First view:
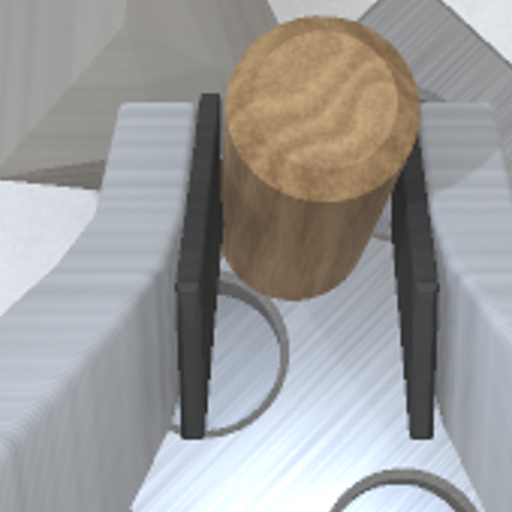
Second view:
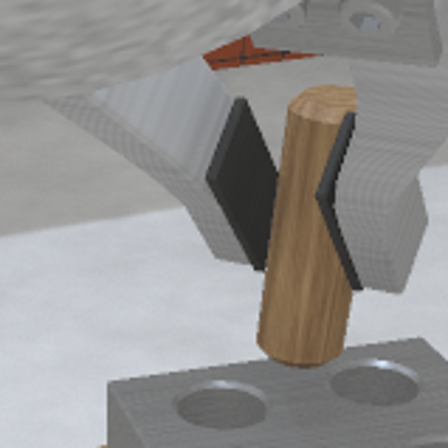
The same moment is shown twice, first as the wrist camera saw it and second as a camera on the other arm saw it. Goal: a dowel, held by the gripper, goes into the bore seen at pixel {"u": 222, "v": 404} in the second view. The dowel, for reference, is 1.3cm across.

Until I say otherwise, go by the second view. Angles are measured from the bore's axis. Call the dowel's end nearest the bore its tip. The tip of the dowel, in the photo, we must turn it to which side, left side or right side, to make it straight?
right

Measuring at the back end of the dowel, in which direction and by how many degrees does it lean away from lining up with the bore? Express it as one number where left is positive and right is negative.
-3.8°

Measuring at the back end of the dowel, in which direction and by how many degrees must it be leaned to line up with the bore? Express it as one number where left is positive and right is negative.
+3.8°

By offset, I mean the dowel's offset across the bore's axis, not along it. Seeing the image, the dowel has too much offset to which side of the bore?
The right

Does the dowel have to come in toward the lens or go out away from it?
in

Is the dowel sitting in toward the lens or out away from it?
out
